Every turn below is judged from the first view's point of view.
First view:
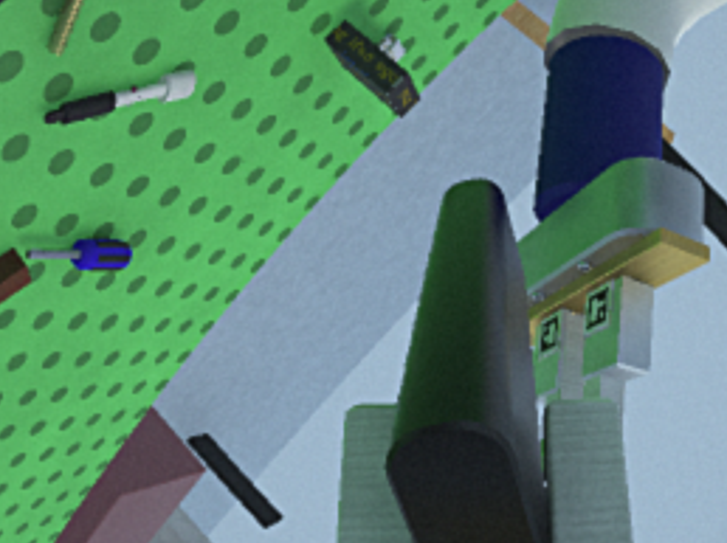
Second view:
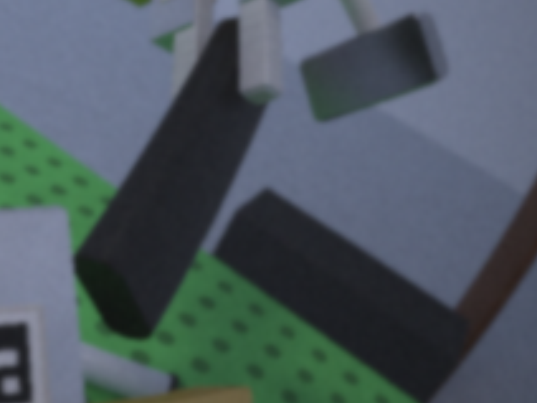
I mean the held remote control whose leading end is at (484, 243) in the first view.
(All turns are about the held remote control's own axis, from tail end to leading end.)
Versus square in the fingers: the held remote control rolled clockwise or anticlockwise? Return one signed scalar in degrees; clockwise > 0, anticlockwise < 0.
-12.8
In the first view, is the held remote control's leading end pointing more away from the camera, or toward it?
Away
